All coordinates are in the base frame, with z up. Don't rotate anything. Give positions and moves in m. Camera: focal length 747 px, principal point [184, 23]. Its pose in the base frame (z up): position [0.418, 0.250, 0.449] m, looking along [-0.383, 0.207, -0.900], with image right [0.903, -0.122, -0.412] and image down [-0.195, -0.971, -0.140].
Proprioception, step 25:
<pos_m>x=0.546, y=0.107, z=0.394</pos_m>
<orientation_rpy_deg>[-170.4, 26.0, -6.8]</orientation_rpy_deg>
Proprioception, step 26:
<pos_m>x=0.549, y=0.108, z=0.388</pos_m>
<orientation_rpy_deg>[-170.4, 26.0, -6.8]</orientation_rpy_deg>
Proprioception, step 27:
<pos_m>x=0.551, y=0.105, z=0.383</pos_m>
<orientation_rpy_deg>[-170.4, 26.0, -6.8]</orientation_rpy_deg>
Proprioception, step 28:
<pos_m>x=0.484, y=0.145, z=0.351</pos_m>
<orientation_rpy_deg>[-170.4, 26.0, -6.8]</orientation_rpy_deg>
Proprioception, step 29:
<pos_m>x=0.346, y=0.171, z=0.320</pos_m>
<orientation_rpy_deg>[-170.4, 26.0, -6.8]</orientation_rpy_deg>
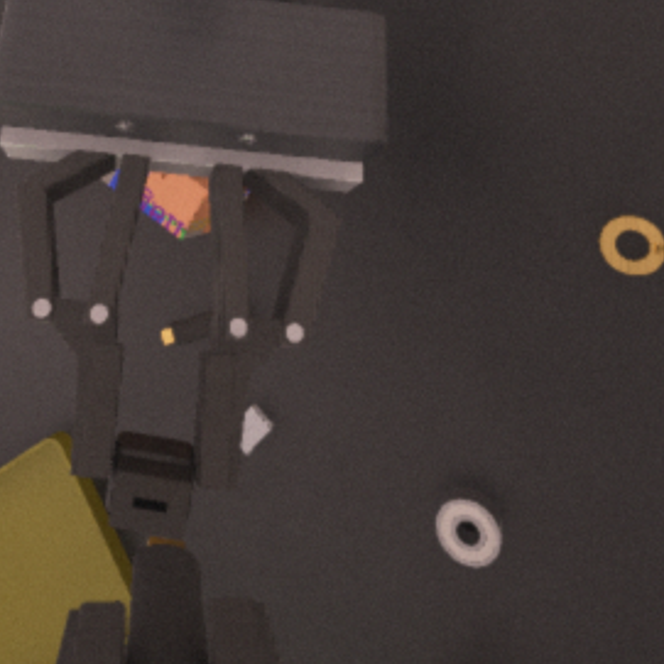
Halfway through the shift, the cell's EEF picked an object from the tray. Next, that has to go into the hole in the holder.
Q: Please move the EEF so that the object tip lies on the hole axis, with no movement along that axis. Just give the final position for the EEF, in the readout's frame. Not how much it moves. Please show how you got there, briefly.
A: Now at x=0.346, y=0.171, z=0.320
Move by x=-0.003, y=0.003, z=0.002
x: 0.346 - 0.003 = 0.343
y: 0.171 + 0.003 = 0.174
z: 0.320 + 0.002 = 0.322
Answer: x=0.343, y=0.174, z=0.322

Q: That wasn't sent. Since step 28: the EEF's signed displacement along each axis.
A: x=-0.138, y=0.026, z=-0.031
